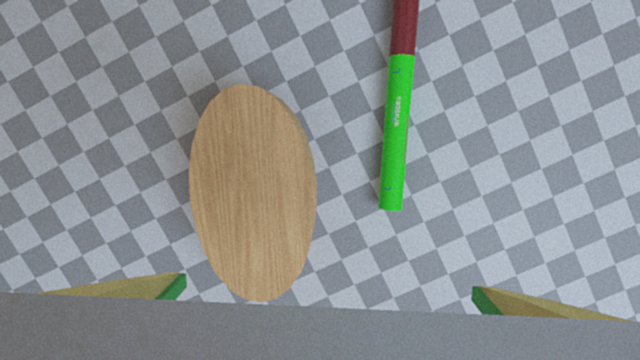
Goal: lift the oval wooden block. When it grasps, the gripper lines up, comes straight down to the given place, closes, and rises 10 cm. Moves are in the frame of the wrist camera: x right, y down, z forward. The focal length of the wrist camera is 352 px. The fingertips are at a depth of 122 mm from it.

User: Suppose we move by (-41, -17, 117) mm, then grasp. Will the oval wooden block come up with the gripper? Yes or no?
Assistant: Yes
